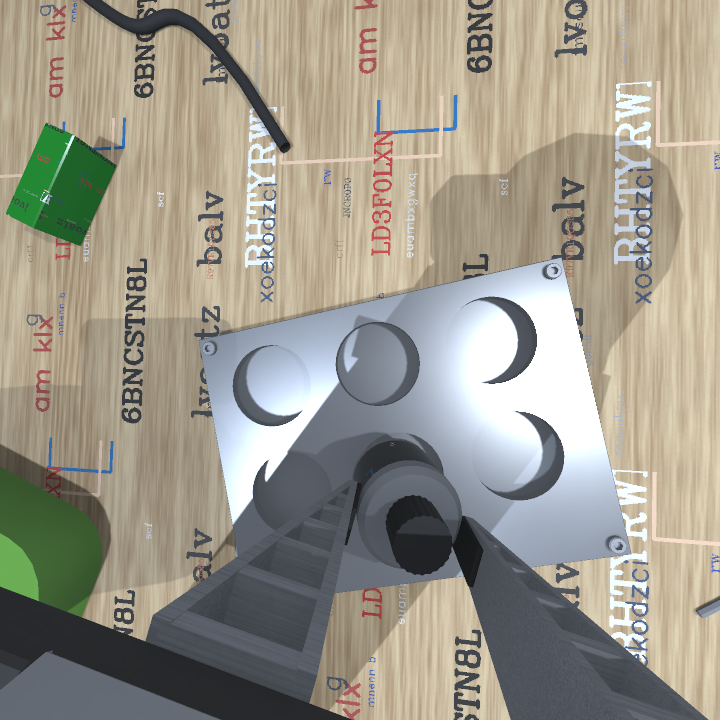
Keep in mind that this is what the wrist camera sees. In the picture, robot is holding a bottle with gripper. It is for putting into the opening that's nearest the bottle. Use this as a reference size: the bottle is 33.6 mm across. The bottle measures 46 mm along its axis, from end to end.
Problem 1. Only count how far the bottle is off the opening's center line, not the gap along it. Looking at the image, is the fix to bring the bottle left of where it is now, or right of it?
The fix is to bring it right.

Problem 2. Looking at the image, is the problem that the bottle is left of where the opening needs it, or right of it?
It's left of it.

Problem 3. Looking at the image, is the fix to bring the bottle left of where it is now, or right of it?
The fix is to bring it right.

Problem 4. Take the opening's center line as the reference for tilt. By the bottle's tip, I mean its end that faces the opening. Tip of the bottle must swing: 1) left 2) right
2

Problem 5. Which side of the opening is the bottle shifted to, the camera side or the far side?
The camera side, 2.8 mm.

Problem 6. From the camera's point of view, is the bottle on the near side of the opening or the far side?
The near side.

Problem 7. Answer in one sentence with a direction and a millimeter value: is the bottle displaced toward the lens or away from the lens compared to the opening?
It is displaced 2.8 mm toward the lens.

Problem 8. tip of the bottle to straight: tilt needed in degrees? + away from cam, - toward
+4°
